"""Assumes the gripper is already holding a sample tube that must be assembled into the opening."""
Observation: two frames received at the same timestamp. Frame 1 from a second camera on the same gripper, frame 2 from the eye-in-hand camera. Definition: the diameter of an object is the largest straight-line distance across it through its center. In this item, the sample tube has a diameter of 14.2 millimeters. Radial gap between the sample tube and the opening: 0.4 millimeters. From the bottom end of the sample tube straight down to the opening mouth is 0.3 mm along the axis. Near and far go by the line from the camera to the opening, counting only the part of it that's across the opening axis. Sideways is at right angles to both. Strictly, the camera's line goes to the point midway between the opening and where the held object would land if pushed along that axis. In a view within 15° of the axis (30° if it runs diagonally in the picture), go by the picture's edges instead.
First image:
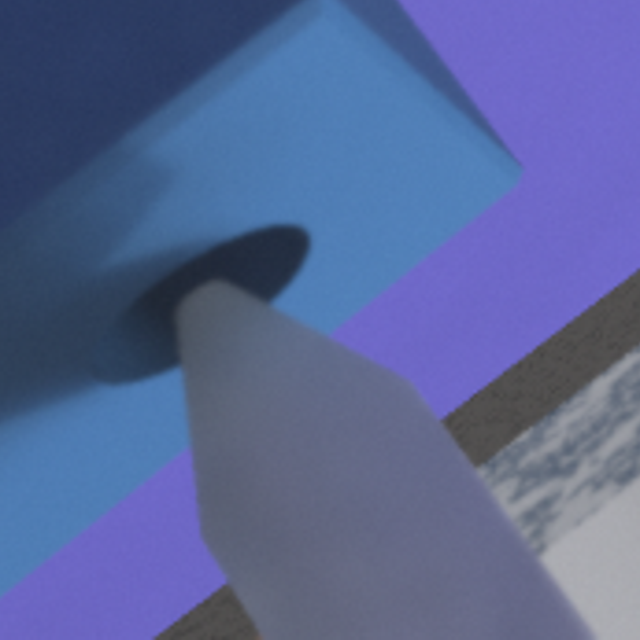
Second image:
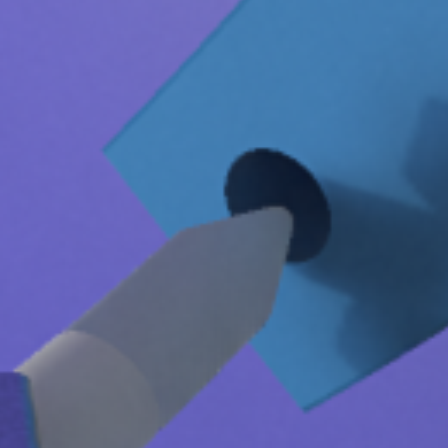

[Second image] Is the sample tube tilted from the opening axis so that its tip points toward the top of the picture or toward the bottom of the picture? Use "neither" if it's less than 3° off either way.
Up
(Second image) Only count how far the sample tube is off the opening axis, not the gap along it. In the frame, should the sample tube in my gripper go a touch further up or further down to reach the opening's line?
up
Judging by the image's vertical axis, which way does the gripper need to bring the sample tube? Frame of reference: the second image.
Up
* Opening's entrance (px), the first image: (203, 304)
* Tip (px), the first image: (202, 301)
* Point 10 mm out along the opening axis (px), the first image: (287, 436)
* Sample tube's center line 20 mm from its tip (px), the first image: (379, 563)
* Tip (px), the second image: (280, 219)
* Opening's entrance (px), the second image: (276, 206)
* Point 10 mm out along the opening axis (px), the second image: (224, 246)
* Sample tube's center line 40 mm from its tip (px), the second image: (53, 433)
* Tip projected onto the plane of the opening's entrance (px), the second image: (282, 217)
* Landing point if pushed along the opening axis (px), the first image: (199, 297)
